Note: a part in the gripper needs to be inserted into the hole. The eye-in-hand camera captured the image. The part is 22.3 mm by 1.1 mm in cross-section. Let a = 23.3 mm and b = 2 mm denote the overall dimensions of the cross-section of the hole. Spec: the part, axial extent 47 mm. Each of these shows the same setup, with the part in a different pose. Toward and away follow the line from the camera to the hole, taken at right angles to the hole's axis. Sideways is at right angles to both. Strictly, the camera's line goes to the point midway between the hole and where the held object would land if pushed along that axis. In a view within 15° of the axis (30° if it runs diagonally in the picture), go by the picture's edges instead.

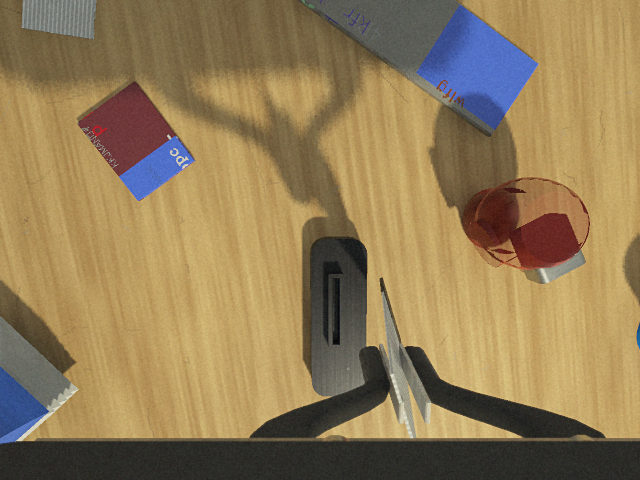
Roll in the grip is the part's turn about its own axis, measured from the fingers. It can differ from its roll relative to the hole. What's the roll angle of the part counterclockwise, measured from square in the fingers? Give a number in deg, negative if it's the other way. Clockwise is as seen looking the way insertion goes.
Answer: 18
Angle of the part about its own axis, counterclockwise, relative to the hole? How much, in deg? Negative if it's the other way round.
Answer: 18
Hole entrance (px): [336, 311]
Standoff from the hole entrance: 13 mm

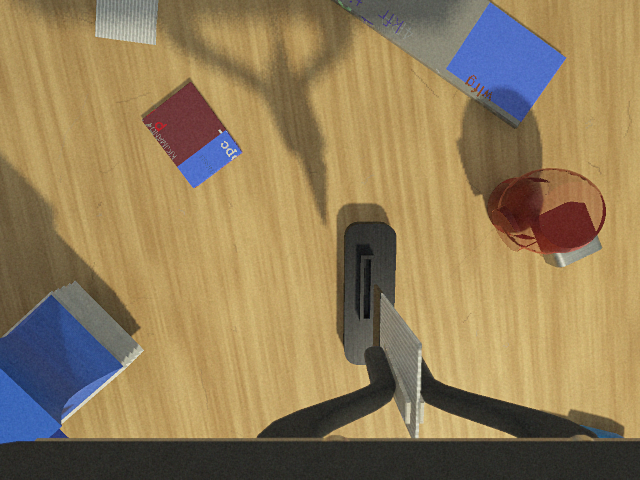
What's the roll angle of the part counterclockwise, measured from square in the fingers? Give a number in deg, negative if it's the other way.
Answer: 0
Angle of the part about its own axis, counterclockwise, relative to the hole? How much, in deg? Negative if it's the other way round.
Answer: 0
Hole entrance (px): [367, 289]
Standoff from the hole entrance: 26 mm

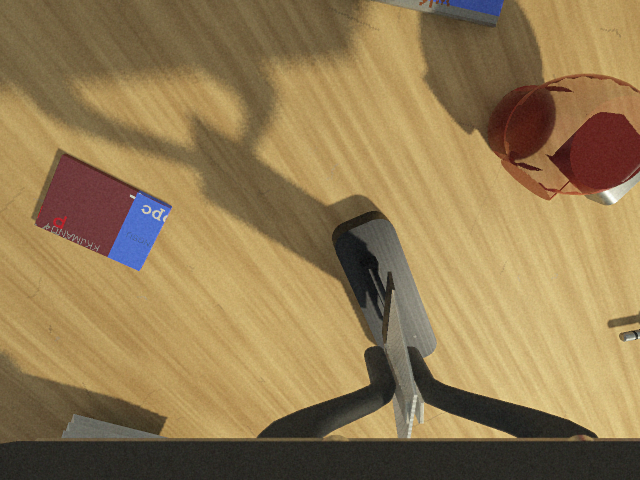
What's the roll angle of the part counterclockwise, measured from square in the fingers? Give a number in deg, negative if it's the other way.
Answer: -1
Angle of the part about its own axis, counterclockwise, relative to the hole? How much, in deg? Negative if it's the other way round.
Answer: -24
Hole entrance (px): [384, 297]
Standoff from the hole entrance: 3 mm

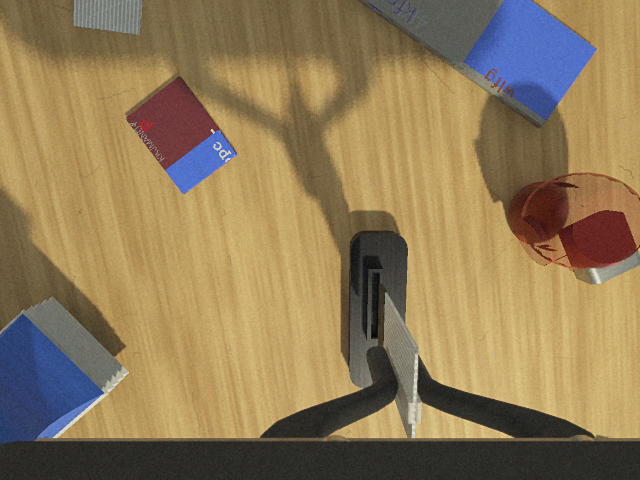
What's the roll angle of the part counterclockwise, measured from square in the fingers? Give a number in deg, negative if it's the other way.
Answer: 0
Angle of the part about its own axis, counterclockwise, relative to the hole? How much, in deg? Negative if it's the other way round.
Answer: 0
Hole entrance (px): [375, 306]
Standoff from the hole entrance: 11 mm

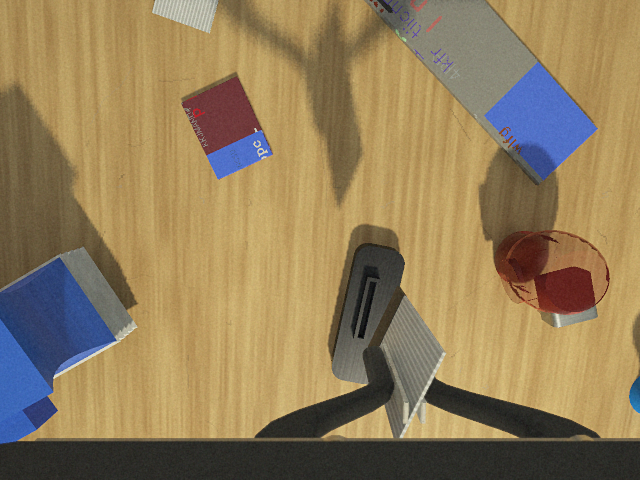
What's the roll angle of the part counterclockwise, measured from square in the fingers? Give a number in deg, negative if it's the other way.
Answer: -23
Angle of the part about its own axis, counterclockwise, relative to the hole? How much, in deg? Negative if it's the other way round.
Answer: -12
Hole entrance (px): [366, 310]
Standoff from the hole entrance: 29 mm

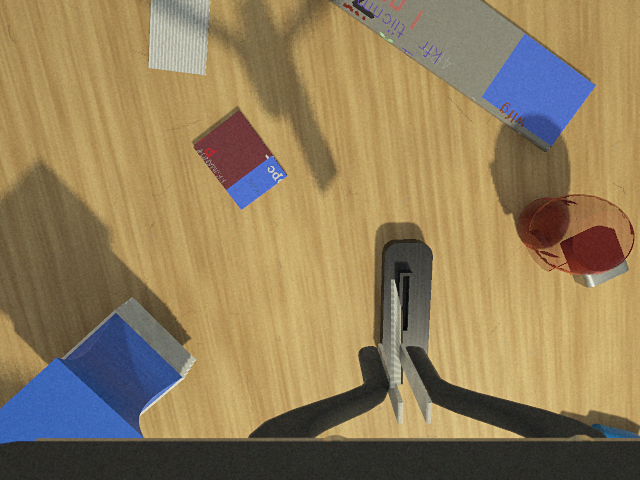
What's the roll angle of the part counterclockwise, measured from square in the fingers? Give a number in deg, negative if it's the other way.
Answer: -4
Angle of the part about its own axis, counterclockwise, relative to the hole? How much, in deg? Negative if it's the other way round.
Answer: 0
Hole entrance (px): [405, 303]
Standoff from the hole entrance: 38 mm

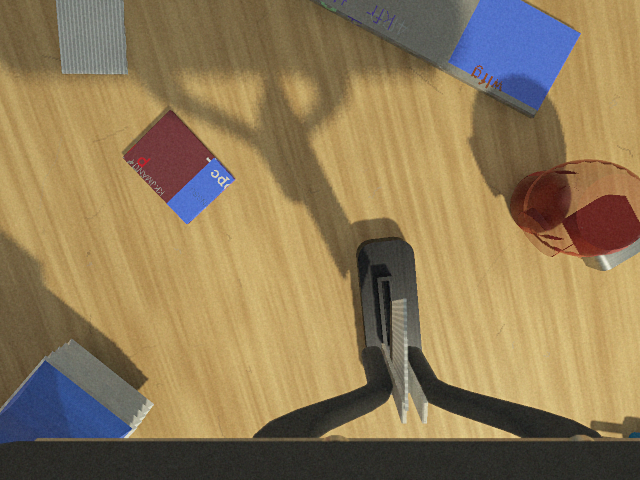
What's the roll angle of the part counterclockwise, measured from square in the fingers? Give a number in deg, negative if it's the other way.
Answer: -1
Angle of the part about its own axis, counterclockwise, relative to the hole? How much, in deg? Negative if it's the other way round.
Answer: -7
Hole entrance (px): [388, 313]
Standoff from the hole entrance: 12 mm

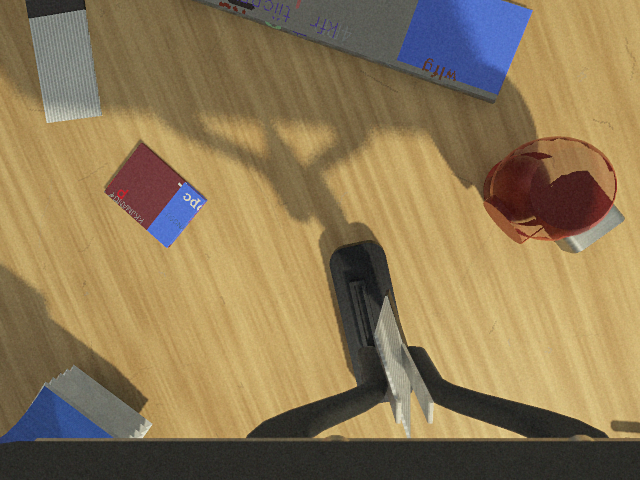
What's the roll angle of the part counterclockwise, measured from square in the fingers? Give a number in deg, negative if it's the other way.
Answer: 18
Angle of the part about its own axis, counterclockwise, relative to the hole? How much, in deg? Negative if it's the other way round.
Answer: 6
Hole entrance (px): [365, 318]
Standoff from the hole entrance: 8 mm
